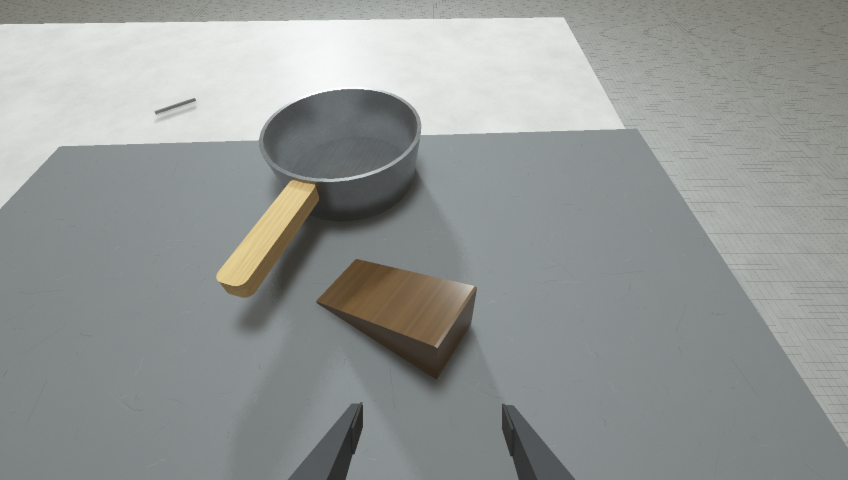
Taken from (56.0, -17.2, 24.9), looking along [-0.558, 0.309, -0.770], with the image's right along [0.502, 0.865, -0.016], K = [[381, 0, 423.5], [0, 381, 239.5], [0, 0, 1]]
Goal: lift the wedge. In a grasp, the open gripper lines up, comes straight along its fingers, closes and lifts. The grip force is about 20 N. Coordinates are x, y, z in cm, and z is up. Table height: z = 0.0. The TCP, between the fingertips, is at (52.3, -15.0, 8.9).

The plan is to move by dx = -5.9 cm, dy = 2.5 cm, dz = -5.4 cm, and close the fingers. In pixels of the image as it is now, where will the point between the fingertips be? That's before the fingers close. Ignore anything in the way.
(418, 329)

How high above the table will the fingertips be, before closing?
3.4 cm

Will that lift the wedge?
No.
